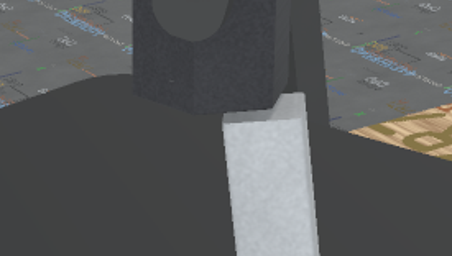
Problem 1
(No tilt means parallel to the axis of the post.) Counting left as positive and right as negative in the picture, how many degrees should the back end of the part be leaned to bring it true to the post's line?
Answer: 7.1°
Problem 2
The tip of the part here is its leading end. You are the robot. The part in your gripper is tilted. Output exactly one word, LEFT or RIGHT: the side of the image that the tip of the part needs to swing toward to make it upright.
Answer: RIGHT
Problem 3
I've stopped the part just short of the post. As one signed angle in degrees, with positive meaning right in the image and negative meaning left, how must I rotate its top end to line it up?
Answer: -7.1°
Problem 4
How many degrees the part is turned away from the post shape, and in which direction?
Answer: 8.3° clockwise
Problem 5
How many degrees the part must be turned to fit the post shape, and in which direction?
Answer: 8.3° counterclockwise
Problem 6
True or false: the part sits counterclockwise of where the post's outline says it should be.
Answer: False.
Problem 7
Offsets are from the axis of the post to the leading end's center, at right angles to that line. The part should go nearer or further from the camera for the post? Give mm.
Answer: Nearer, 5 mm.
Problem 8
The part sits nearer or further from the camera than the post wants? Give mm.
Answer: Further, 5 mm.
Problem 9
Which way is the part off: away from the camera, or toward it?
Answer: away
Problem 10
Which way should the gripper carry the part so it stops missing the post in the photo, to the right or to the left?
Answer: It should carry it to the right.
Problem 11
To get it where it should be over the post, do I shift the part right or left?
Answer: right
